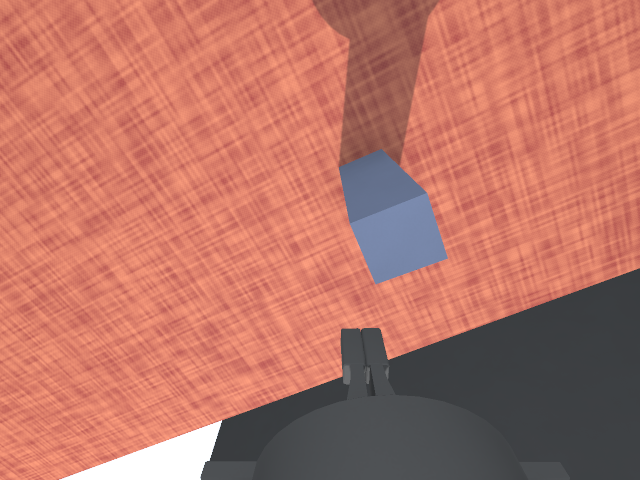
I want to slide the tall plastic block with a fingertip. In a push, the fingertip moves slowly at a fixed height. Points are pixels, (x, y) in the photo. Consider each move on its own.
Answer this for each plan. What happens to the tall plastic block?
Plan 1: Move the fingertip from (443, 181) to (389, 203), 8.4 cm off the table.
It starts to tip over.
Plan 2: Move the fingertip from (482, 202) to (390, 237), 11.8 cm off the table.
It starts to tip over.
